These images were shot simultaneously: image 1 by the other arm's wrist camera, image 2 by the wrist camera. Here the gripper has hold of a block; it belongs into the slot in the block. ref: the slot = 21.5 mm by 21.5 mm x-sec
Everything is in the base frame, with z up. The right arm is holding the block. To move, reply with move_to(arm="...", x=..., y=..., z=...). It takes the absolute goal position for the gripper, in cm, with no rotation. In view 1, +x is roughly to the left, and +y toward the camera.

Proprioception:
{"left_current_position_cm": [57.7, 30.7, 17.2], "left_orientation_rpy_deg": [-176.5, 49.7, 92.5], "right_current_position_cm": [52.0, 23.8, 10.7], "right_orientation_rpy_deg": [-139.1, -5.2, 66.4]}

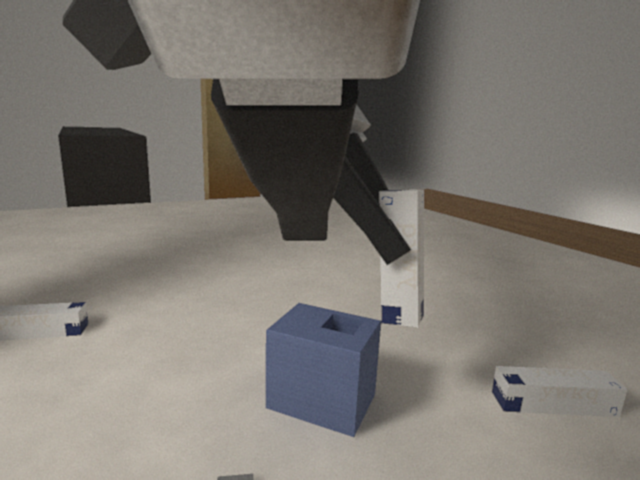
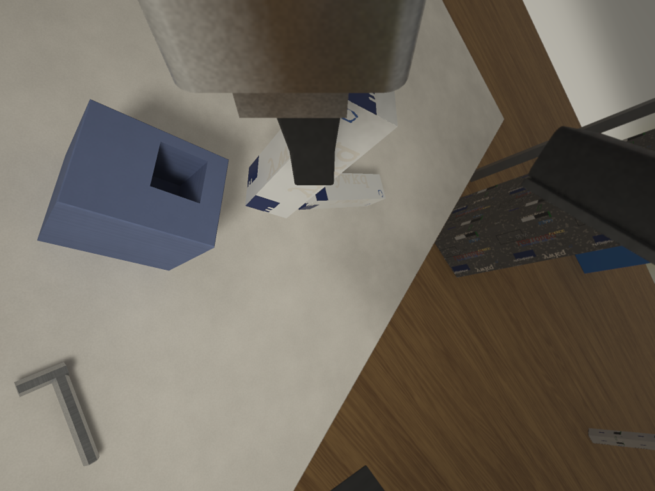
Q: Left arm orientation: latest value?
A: [-176.5, 49.7, 92.5]

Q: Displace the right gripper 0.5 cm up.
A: move_to(arm="right", x=52.0, y=23.8, z=11.2)
